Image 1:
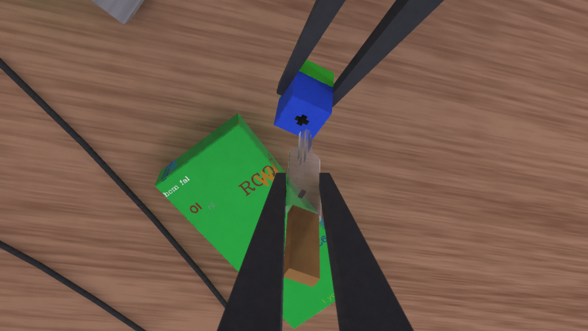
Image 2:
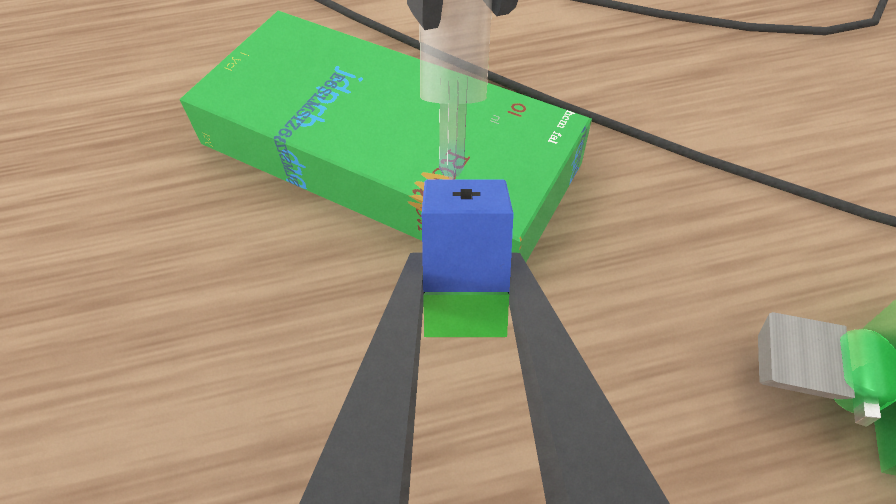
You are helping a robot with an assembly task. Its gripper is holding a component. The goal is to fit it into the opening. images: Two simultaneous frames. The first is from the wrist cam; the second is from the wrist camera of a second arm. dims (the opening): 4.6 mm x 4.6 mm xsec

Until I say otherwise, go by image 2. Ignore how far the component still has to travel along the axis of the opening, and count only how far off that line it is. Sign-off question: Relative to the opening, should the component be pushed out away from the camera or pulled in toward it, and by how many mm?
In toward the camera, 1.7 mm

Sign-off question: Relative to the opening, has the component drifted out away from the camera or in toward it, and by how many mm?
Out away from the camera, 1.7 mm

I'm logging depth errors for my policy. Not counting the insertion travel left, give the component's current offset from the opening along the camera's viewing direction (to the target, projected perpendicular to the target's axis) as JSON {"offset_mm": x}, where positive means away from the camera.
{"offset_mm": 1.7}

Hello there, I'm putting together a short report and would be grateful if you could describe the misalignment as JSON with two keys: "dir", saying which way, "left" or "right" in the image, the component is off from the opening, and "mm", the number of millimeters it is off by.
{"dir": "left", "mm": 2.5}

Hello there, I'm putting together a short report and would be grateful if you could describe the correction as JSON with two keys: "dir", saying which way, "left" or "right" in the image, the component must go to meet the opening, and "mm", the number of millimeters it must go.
{"dir": "right", "mm": 2.5}

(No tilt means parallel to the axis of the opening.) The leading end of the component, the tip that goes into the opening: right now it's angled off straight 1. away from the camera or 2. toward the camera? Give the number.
1

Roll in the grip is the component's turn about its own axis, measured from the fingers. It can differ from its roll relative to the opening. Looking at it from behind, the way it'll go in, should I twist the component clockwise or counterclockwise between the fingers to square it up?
counterclockwise
